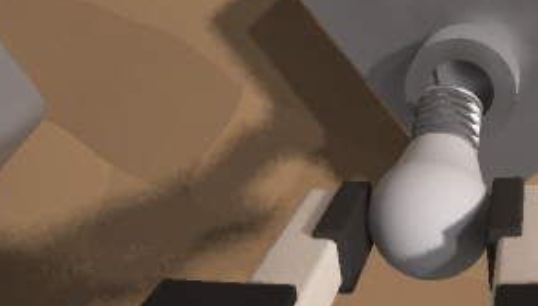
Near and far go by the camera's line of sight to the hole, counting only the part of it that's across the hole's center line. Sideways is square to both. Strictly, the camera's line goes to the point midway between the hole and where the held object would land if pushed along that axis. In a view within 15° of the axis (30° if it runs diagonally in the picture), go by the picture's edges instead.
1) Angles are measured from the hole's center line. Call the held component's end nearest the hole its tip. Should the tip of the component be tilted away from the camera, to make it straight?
Yes
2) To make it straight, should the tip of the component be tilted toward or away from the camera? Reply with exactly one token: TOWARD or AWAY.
AWAY
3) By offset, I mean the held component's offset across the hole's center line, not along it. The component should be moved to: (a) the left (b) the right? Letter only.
b
